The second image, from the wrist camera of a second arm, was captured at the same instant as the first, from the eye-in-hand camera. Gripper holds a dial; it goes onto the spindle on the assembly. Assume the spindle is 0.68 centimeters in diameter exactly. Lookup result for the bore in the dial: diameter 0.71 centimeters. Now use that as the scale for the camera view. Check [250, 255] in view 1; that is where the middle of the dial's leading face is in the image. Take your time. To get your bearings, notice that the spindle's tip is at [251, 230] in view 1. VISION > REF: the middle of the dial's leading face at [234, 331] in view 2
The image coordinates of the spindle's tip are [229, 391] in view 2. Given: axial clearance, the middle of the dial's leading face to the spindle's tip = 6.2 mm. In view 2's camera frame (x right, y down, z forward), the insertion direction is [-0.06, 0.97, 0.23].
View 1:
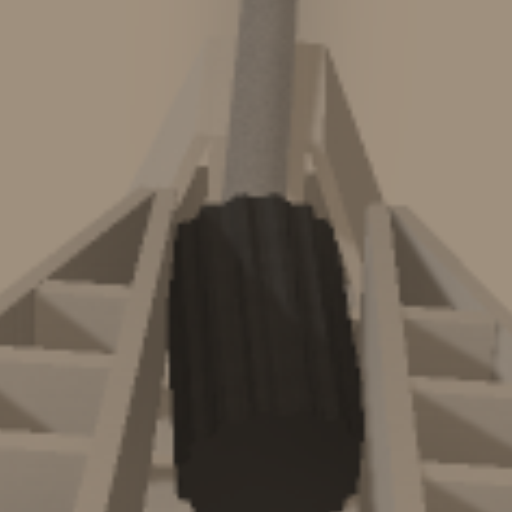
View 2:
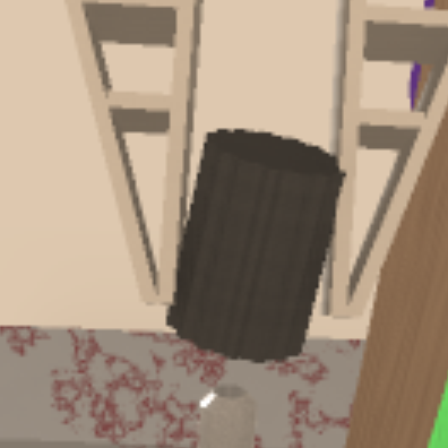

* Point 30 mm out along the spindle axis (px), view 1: [229, 509]
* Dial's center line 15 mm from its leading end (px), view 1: [265, 391]
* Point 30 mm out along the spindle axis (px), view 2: [246, 148]
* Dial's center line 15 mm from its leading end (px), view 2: [261, 215]
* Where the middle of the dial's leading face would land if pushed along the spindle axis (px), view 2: [231, 378]
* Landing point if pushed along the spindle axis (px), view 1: [254, 205]

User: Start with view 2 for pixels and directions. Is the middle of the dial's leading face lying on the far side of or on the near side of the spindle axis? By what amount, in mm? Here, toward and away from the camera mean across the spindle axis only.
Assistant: Far side, 4 mm

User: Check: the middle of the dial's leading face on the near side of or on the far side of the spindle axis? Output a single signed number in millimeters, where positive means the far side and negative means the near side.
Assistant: +4

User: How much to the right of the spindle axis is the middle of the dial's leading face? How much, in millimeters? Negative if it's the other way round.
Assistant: 0

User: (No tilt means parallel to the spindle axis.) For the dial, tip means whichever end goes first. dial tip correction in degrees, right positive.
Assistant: 9

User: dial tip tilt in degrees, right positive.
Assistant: -9

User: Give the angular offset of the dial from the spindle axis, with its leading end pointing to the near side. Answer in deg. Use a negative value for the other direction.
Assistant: 0

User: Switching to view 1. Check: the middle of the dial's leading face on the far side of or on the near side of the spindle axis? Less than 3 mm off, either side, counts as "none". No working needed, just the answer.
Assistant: Near side

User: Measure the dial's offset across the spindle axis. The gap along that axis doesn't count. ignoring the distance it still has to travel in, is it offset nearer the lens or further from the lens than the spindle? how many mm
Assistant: nearer the lens, 4 mm
